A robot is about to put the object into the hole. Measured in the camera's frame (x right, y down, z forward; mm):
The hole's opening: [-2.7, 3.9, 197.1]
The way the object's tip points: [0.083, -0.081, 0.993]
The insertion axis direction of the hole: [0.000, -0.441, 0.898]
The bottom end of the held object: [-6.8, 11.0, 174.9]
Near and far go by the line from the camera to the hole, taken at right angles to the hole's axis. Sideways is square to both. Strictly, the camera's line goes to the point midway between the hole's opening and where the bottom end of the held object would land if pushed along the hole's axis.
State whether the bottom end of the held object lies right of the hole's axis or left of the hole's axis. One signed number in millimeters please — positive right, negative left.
-4
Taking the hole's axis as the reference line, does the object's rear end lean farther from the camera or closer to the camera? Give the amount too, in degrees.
Closer, 21.2°
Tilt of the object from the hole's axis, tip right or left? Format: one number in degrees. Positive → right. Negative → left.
5.9
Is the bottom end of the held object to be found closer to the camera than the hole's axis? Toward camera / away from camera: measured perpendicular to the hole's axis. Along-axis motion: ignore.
Yes
